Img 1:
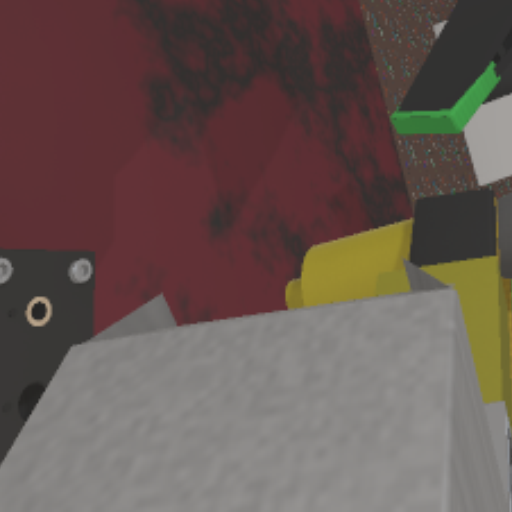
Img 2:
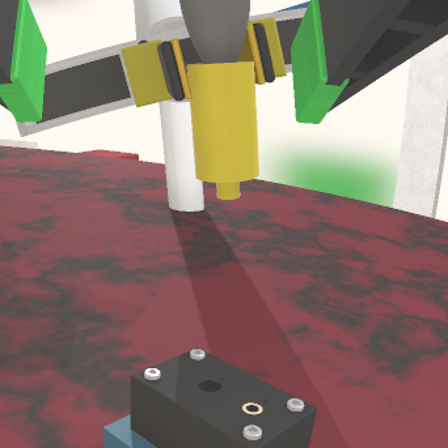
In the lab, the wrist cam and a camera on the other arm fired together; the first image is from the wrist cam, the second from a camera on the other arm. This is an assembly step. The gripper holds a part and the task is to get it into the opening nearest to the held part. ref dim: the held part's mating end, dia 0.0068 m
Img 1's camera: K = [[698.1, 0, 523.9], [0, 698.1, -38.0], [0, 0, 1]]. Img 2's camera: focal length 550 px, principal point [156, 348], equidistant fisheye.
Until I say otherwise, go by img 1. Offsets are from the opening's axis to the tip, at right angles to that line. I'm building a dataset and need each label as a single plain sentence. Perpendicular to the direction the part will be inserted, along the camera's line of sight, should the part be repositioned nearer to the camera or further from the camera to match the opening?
It should be repositioned nearer to the camera.
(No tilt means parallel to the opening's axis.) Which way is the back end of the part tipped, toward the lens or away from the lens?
Away from the lens
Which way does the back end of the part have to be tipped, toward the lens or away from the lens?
Toward the lens
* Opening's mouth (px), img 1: [35, 401]
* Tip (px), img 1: [292, 297]
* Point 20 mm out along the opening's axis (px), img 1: [108, 376]
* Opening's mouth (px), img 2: [209, 385]
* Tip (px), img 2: [228, 196]
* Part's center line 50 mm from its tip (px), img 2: [217, 25]
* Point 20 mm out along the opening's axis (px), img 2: [213, 333]
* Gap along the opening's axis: 66.8 mm
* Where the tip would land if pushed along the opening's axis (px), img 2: [213, 391]
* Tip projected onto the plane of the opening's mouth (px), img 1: [43, 383]
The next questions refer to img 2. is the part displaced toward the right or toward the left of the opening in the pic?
toward the right
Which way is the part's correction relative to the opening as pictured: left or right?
Left
